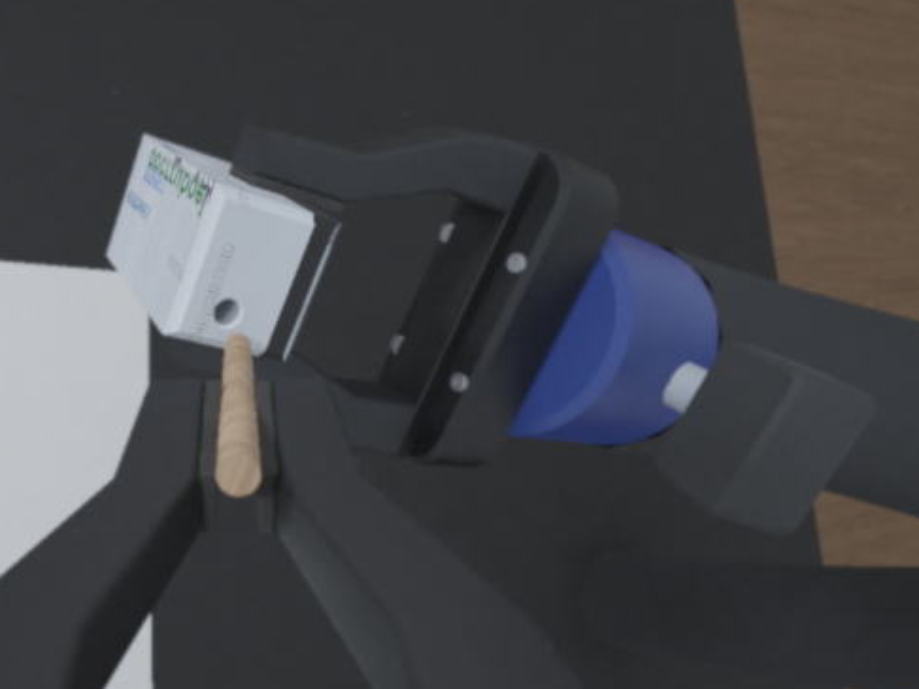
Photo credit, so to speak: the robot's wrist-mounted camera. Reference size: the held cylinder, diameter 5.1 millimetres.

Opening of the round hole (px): (227, 313)
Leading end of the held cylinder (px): (238, 346)
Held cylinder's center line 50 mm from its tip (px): (238, 427)
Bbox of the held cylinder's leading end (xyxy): [224, 333, 251, 359]
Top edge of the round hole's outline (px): (227, 300)
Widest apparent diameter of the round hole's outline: 28 px
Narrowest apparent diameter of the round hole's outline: 24 px
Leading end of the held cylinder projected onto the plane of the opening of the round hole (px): (231, 339)
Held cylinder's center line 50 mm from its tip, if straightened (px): (358, 481)
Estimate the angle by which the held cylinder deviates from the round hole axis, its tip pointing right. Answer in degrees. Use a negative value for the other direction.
20
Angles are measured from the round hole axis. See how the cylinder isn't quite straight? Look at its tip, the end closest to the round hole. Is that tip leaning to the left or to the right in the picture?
Right
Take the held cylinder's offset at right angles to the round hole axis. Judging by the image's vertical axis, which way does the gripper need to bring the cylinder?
Up
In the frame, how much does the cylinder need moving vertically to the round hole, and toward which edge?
5.5 mm, toward the top edge
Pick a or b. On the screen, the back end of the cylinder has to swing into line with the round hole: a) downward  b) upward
a
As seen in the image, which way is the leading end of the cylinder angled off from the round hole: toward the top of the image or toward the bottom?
bottom
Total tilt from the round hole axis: 23°
